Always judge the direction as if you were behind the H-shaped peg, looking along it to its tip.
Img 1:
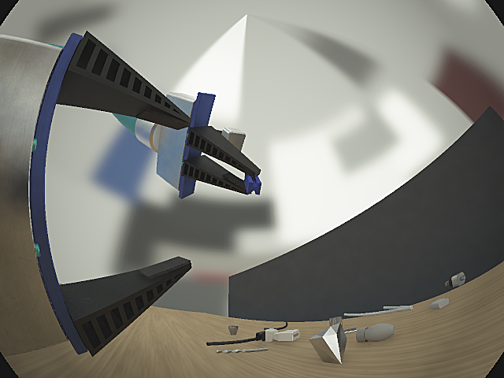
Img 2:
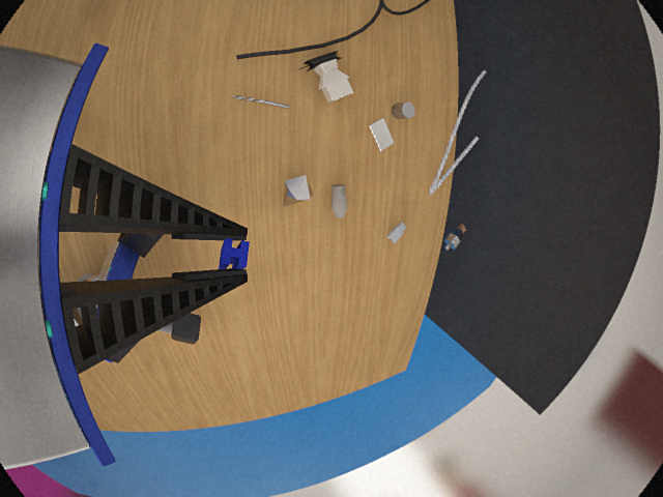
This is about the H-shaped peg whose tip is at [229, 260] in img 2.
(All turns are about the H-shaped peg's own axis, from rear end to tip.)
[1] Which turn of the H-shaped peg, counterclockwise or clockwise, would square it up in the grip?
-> counterclockwise

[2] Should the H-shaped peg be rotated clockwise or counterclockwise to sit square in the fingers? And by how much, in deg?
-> counterclockwise, 9°
